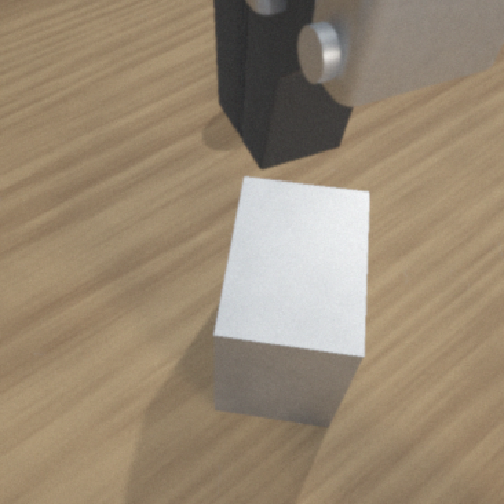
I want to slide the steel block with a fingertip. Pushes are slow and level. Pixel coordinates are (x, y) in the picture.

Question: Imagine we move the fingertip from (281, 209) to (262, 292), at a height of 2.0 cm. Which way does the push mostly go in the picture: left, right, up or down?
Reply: down

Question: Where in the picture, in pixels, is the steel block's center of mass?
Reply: (288, 306)

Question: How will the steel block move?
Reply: It slides, and turns counterclockwise by about 10° (seen from above).
